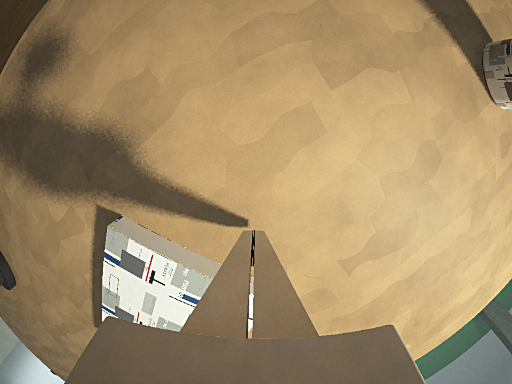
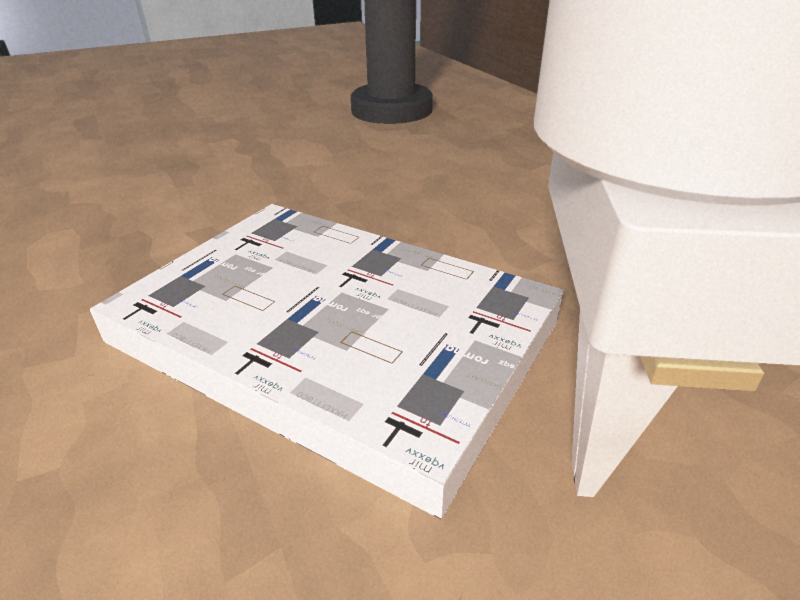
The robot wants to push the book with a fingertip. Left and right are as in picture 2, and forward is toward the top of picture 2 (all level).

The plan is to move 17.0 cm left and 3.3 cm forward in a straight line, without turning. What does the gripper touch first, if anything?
The book
